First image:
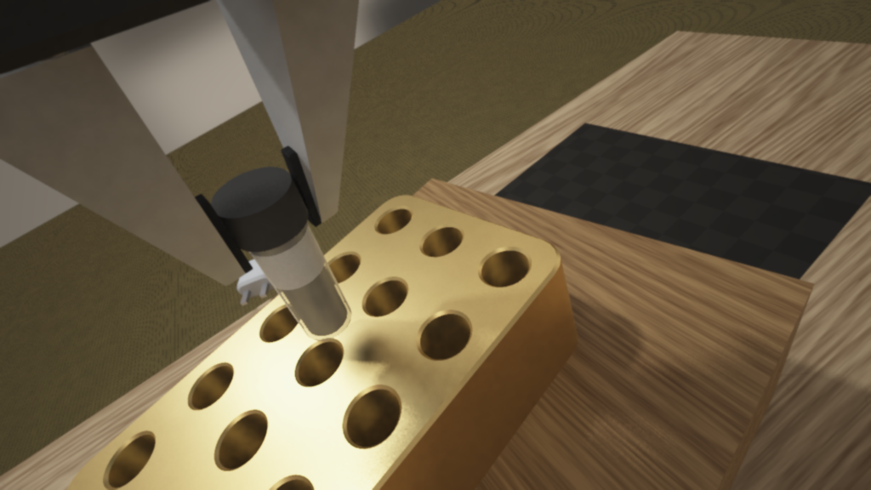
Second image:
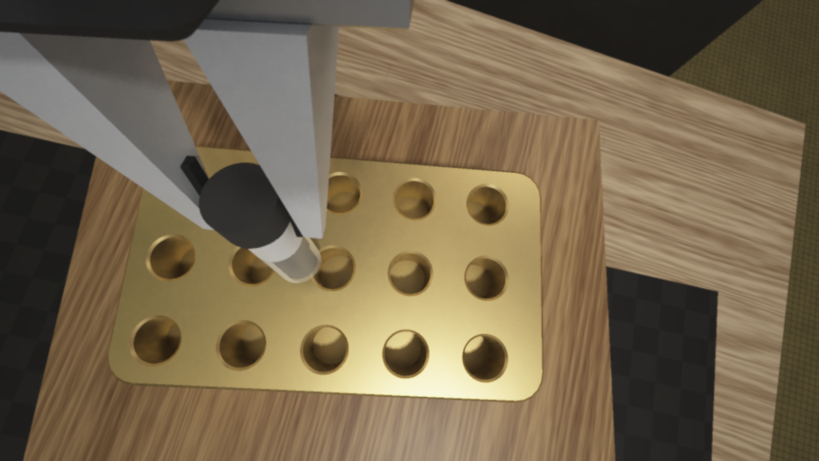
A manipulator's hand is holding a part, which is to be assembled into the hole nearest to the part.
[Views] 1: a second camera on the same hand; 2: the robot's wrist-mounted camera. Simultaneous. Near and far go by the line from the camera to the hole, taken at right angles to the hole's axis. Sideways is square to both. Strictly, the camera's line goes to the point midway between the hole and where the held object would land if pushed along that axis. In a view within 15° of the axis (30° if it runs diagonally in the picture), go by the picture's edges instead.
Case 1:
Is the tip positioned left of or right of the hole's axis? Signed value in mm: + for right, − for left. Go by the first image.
11.5
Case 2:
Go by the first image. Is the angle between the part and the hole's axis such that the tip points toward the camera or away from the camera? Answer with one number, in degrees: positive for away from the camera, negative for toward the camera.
10
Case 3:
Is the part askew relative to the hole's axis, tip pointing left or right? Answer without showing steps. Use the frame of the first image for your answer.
Left
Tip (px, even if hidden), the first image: (328, 320)
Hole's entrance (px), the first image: (319, 361)
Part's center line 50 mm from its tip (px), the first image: (264, 212)
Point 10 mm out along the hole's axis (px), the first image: (303, 346)
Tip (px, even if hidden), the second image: (300, 262)
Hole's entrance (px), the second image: (332, 268)
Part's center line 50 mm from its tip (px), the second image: (250, 208)
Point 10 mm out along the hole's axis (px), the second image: (329, 265)
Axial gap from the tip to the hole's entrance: 10.7 mm
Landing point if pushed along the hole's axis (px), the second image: (305, 265)
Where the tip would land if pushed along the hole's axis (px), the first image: (343, 337)
